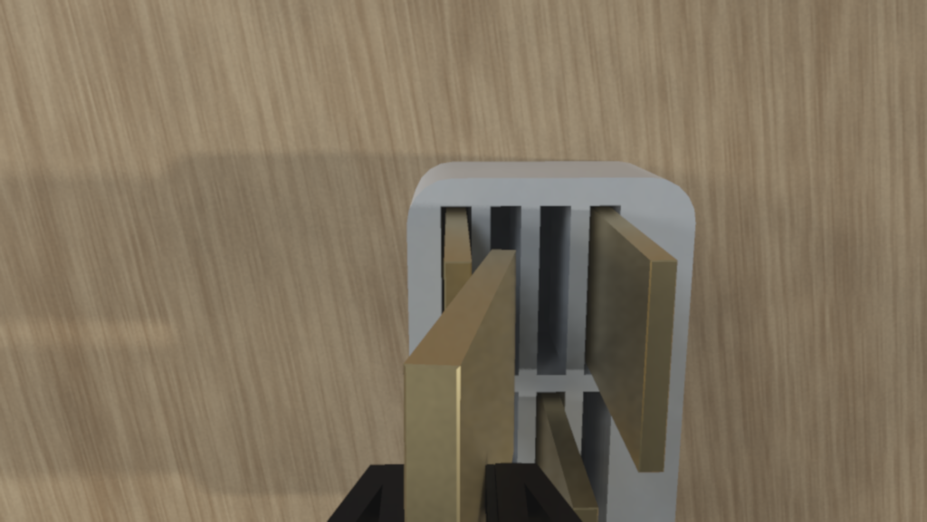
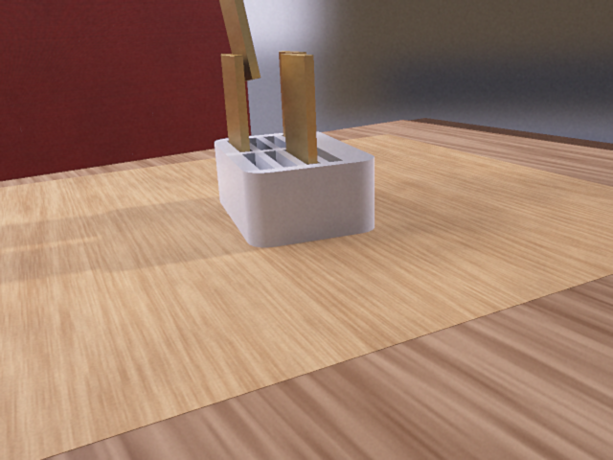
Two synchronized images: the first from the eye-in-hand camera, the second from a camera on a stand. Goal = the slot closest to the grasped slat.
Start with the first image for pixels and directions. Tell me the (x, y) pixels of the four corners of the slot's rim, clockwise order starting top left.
(490, 205), (521, 205), (518, 375), (489, 375)
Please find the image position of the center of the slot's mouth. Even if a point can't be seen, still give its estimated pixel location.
(505, 293)
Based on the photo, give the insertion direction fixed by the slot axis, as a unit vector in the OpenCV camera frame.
[-0.02, -0.23, 0.97]
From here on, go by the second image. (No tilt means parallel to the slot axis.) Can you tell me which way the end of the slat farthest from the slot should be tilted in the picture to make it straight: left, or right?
Right
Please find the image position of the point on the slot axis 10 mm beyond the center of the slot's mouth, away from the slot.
(256, 123)
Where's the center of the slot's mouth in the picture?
(258, 143)
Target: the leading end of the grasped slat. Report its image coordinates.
(249, 80)
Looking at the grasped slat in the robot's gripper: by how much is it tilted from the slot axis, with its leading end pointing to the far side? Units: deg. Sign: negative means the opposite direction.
-4
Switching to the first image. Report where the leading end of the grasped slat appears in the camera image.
(502, 351)
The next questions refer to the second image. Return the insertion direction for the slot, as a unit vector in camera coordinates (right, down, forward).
[0.04, 0.94, 0.33]
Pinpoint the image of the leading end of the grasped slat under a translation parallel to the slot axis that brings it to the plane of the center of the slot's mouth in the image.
(254, 144)
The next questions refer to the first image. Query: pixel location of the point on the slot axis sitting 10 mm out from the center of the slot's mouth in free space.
(508, 307)
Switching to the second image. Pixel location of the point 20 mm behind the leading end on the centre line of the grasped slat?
(239, 37)
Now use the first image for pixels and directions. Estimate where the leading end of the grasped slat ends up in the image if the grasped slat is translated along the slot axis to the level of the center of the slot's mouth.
(492, 299)
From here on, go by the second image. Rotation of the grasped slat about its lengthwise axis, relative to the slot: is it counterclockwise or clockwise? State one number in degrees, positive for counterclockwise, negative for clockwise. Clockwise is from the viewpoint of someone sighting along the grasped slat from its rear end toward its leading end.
0
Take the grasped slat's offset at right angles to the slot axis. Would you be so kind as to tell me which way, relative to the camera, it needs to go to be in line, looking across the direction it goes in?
Away from the camera
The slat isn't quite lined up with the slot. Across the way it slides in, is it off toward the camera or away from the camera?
toward
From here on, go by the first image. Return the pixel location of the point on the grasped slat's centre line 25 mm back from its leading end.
(489, 397)
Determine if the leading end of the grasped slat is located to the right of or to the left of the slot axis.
left
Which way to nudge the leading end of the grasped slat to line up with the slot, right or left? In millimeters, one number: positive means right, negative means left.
+2.7
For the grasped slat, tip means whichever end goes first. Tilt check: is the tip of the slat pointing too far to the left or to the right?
right
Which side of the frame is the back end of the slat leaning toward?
Left
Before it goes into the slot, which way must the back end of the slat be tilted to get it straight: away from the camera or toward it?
The back end must be tilted 8° away from the camera.
